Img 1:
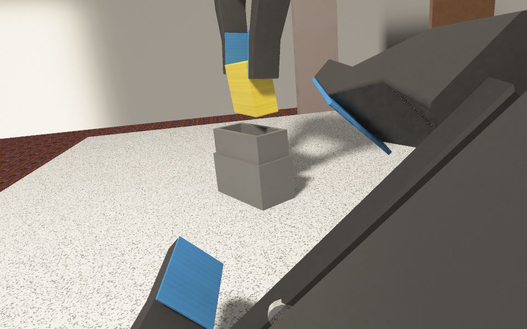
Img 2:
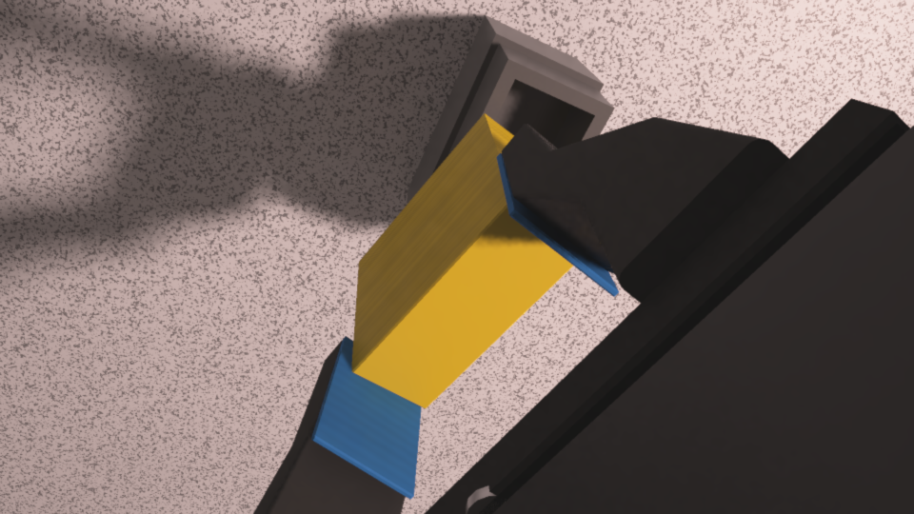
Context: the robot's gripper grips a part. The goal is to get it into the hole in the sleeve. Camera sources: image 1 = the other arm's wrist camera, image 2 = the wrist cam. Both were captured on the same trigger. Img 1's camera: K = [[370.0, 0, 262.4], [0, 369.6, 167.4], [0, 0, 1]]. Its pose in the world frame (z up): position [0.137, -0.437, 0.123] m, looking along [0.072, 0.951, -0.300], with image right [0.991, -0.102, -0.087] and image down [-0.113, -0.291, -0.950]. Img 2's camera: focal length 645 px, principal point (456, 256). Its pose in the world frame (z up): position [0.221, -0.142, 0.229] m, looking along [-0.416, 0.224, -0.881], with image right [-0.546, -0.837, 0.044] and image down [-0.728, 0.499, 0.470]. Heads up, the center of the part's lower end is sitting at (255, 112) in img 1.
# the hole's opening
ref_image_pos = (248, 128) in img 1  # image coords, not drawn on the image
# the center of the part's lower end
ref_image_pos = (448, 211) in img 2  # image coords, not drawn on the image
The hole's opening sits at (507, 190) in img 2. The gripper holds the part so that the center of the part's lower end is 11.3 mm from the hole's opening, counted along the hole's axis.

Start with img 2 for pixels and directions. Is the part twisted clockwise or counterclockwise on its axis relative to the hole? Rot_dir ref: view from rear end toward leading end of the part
Clockwise
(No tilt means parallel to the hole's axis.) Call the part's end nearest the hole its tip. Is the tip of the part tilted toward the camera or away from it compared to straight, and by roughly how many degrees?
Toward the camera, 5°
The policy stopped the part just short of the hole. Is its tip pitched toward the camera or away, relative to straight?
Its tip is pitched toward the camera.
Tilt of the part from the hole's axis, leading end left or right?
Left
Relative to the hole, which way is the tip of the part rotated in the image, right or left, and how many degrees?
Left, 2 degrees
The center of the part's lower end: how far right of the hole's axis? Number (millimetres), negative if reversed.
-17
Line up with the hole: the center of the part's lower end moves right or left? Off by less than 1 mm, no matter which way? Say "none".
Right
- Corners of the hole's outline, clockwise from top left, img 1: (218, 128), (240, 123), (280, 129), (257, 135)
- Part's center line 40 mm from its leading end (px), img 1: (246, 66)
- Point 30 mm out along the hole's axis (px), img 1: (244, 93)
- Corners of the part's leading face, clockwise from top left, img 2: (484, 112), (544, 158), (418, 295), (358, 260)
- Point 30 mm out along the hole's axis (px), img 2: (522, 237)
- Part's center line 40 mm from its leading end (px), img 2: (463, 302)
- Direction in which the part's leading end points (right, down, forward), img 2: [-0.09, -0.54, 0.83]
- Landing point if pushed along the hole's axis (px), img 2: (447, 195)
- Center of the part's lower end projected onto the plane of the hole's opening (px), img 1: (256, 124)
